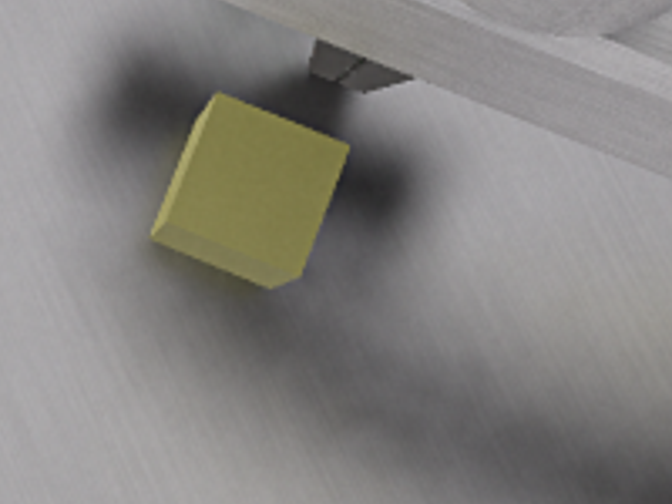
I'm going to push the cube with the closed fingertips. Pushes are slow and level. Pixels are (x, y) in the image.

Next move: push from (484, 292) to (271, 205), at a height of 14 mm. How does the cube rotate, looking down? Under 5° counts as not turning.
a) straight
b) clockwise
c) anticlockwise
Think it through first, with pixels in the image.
In the image, it goes mostly left.
The center of mass is at (245, 194).
The push's line passes through the center of mass.
Pushing left, through the center of mass, slides it with almost no turn.
Answer: a
